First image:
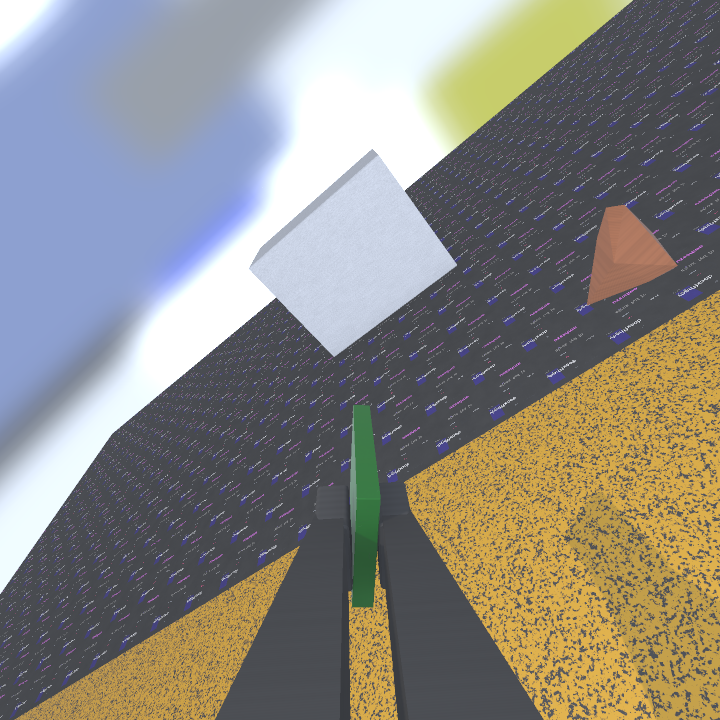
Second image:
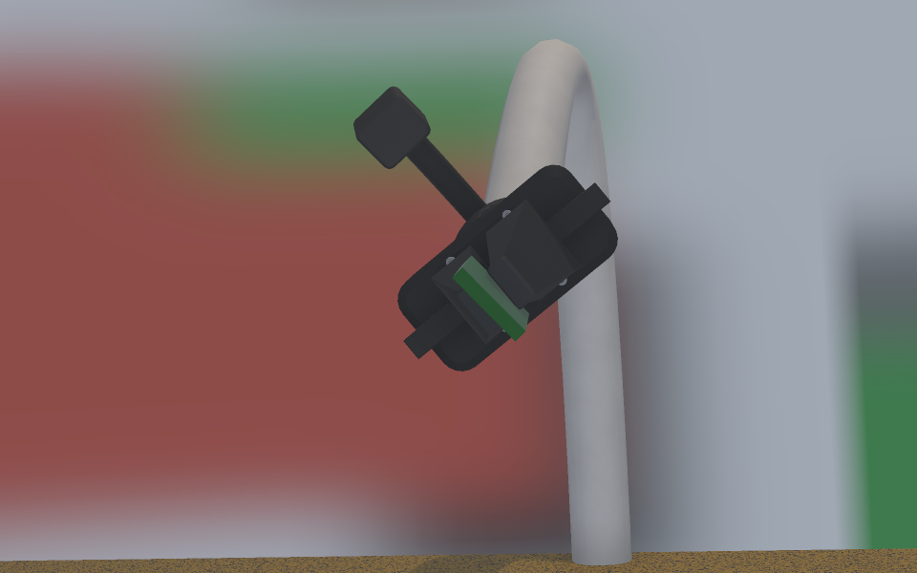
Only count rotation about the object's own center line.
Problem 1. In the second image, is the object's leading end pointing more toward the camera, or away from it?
Toward
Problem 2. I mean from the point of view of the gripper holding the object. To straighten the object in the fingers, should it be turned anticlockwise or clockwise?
Anticlockwise
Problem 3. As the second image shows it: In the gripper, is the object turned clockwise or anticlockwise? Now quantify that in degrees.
Anticlockwise, 5.1°
